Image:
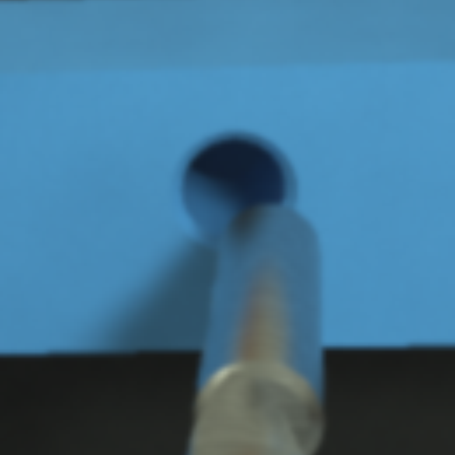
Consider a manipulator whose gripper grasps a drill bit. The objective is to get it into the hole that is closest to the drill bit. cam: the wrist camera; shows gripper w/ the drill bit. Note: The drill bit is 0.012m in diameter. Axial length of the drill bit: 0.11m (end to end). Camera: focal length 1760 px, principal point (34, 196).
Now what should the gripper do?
Tilt the drill bit's back end 6° right, pivoting on its leading end. Shift the drill bit 3 mm left and 5 mm toward the camera. Then push it straight in.

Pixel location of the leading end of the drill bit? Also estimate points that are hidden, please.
(269, 248)

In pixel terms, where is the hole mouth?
(233, 192)

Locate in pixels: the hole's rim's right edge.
(285, 180)

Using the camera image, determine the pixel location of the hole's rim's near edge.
(222, 143)

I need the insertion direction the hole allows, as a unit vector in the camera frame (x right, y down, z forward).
[0.05, -0.30, 0.95]

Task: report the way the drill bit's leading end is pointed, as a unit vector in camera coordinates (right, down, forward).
[0.15, -0.30, 0.94]

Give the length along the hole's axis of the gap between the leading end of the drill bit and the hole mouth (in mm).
9 mm

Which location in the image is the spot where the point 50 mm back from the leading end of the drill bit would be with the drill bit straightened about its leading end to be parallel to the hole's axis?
(313, 427)

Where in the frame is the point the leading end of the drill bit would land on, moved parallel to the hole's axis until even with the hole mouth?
(263, 224)
